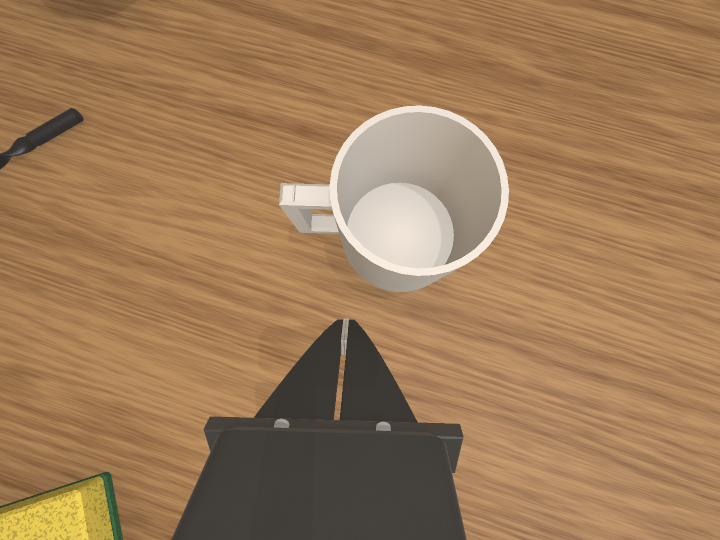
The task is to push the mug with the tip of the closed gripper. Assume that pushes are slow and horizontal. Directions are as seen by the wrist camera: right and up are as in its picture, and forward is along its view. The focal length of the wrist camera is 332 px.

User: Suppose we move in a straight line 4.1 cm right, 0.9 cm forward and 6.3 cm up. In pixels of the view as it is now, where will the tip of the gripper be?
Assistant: (419, 213)

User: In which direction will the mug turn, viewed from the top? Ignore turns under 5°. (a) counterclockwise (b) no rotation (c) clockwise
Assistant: a
